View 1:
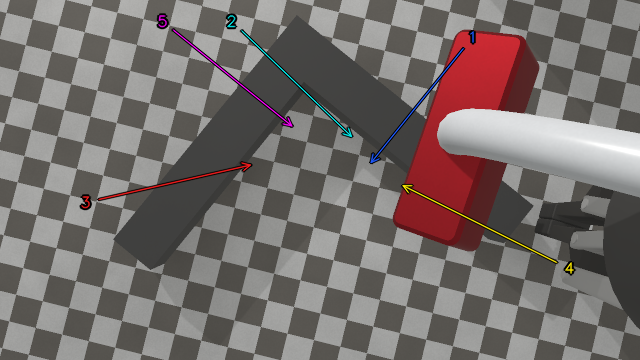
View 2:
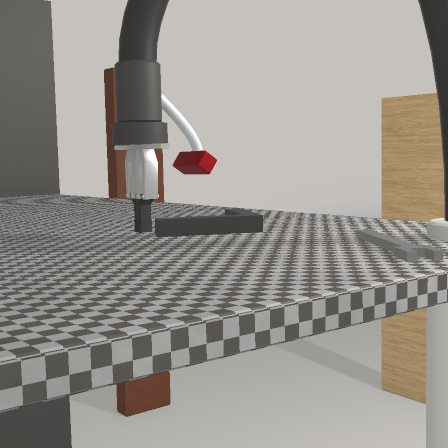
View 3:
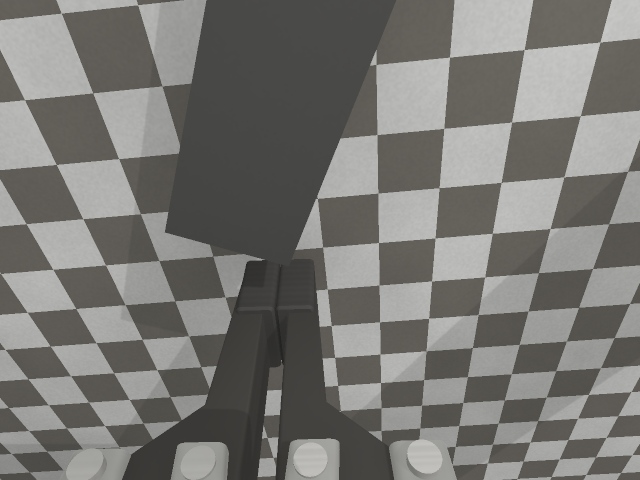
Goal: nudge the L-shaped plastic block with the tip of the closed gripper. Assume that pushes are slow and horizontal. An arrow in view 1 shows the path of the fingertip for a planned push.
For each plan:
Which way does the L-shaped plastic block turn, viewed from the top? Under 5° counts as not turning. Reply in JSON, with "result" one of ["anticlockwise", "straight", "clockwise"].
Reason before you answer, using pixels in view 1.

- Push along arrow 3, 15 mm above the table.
Center of mass: (315, 144)
Path: (98, 199) to (250, 165)
Looking along the push, its line passes 3 mm right of the center of mass.
The fingertip meets that side 52° from head-on, so it slides along it, and the force ends up right of the center of mass.
That turns it counterclockwise.
Answer: {"result": "anticlockwise"}
